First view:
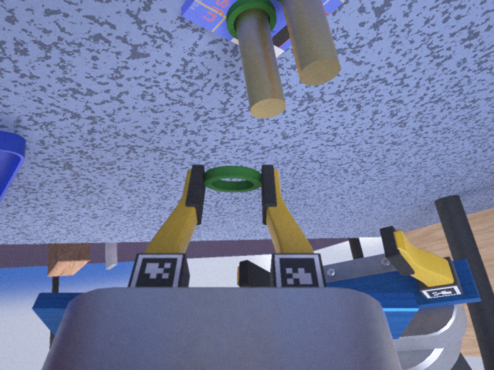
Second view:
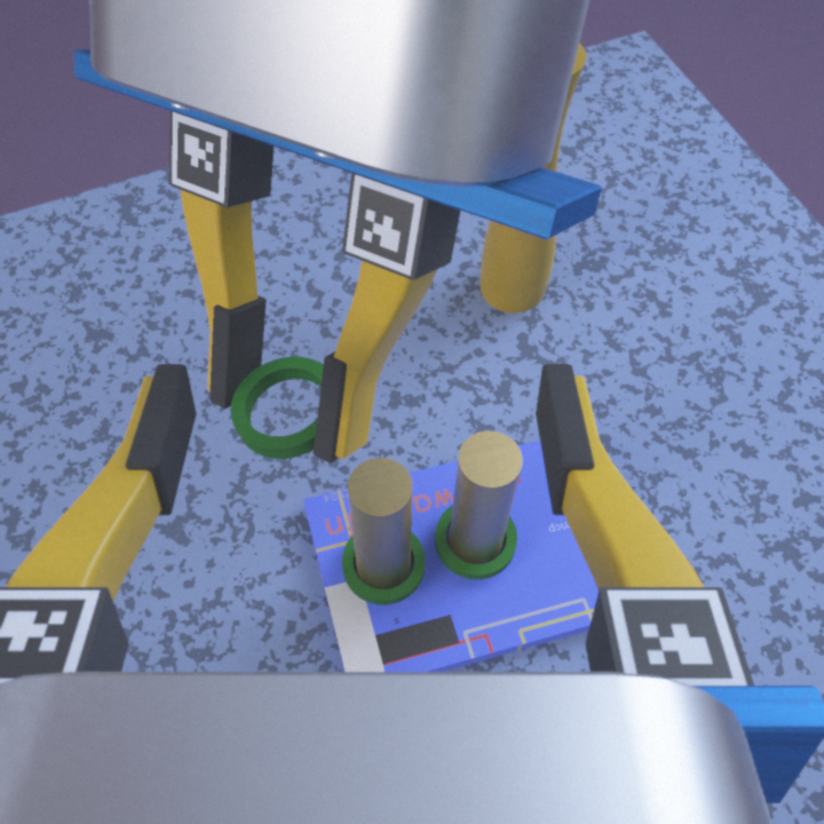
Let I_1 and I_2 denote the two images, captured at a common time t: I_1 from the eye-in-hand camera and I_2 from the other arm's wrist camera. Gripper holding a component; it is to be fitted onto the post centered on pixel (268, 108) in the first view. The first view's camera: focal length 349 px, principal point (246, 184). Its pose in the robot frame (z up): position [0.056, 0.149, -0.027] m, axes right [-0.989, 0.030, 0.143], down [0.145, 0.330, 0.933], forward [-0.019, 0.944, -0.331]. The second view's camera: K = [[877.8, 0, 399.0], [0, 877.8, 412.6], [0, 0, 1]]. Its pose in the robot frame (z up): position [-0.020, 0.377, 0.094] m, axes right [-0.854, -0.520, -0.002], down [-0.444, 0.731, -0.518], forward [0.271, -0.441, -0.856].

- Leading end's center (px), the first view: (233, 175)
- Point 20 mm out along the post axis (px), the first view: (275, 147)
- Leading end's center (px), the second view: (290, 412)
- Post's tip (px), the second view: (380, 486)
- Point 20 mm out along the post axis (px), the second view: (378, 449)
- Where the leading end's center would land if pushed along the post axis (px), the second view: (301, 467)
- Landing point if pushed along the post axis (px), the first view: (225, 121)

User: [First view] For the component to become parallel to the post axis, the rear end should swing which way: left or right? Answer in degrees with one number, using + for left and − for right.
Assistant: -9.0

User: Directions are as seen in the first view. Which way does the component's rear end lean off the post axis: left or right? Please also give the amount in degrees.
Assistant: 9.0 degrees left

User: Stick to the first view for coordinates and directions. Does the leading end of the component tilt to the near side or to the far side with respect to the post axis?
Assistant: Near side

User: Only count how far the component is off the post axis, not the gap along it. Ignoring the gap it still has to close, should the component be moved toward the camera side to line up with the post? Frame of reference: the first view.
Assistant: Yes

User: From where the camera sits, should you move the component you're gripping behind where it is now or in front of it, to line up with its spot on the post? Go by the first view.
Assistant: In front
